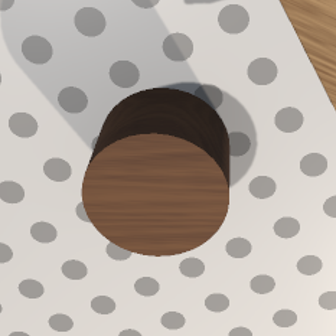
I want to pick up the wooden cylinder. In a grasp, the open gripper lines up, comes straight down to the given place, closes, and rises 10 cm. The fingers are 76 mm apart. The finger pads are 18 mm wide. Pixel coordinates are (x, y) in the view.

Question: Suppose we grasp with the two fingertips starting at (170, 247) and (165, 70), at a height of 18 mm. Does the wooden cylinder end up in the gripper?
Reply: Yes
